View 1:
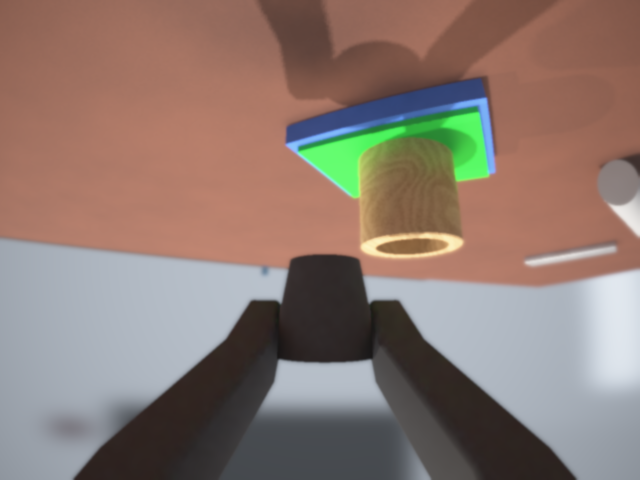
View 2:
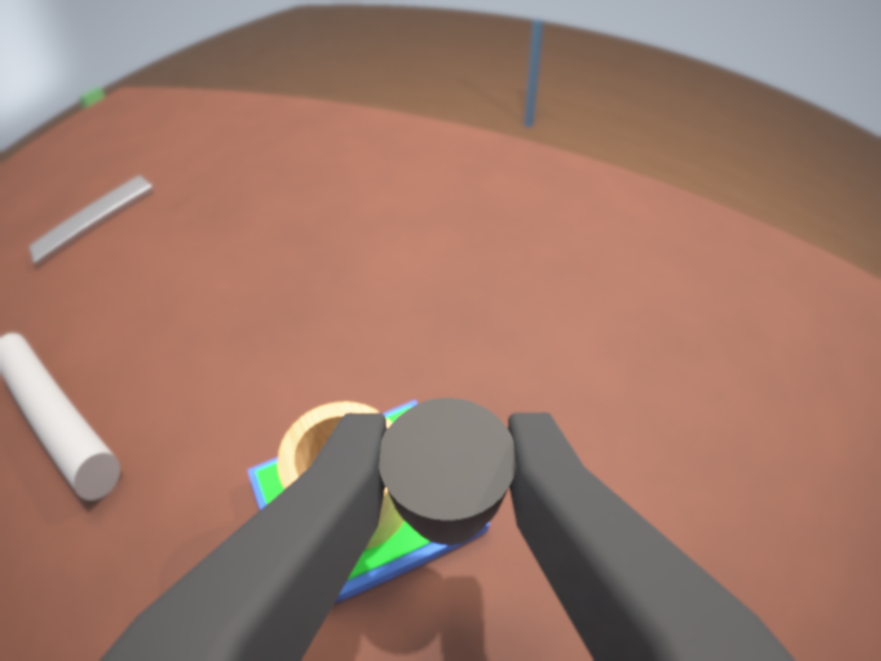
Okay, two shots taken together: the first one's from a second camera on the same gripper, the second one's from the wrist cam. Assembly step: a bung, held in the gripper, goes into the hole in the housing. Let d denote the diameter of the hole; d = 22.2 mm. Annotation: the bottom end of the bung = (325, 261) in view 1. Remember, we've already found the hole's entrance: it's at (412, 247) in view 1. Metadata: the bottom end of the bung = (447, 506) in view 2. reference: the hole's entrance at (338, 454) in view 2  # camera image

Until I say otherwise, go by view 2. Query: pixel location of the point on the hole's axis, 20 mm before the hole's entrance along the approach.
(320, 409)
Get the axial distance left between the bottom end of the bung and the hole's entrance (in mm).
7
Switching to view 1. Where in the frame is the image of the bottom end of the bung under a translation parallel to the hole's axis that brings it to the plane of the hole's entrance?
(325, 233)
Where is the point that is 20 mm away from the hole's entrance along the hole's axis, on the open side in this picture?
(415, 315)
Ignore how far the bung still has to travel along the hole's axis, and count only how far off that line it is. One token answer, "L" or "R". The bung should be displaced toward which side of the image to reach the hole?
R
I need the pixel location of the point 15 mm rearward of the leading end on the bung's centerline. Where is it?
(325, 323)
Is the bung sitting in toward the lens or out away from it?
in
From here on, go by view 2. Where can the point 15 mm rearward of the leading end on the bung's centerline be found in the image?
(447, 476)
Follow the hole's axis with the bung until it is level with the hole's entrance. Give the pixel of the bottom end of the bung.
(447, 517)
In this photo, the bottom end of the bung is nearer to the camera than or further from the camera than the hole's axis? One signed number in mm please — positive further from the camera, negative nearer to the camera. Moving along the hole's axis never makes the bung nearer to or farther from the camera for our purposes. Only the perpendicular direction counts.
-22
